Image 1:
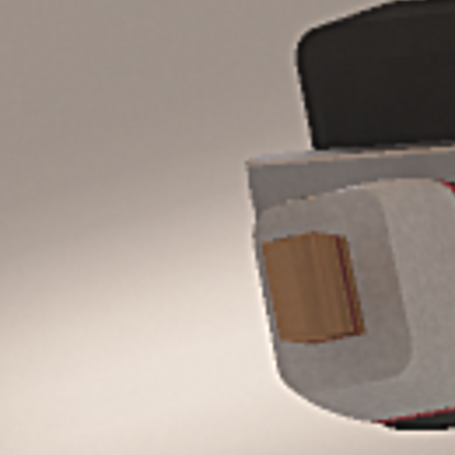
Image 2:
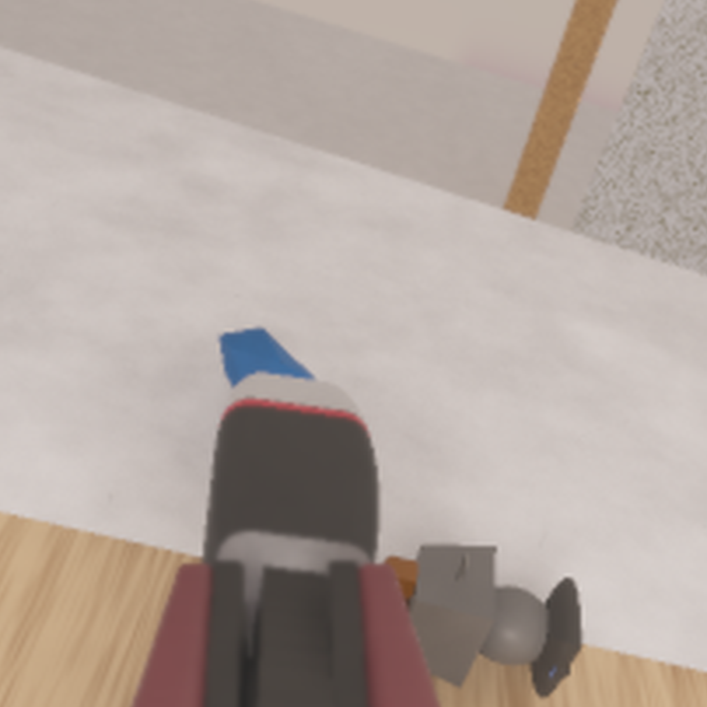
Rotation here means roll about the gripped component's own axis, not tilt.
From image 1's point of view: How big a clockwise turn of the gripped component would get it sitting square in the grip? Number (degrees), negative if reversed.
+8
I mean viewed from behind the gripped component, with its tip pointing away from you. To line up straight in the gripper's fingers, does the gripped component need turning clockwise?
no
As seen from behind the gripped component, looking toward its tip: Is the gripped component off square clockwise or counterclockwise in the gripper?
clockwise
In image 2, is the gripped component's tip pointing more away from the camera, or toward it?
away
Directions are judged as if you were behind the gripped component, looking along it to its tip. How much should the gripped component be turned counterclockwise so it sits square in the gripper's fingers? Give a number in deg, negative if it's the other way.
+8
